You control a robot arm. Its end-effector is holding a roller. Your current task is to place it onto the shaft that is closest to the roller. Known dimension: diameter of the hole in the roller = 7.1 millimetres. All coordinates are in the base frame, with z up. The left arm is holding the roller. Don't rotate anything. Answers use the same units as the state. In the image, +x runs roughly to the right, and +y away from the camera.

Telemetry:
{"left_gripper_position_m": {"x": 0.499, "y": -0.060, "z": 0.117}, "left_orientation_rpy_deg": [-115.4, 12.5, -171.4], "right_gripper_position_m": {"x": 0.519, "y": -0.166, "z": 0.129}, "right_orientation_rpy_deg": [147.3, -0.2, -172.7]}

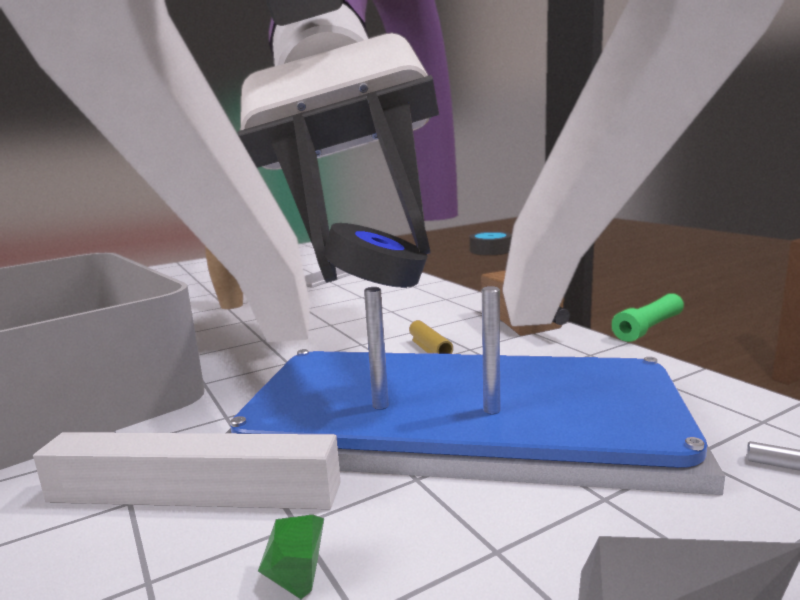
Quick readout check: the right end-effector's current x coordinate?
0.519 m

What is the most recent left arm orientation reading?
[-115.4, 12.5, -171.4]
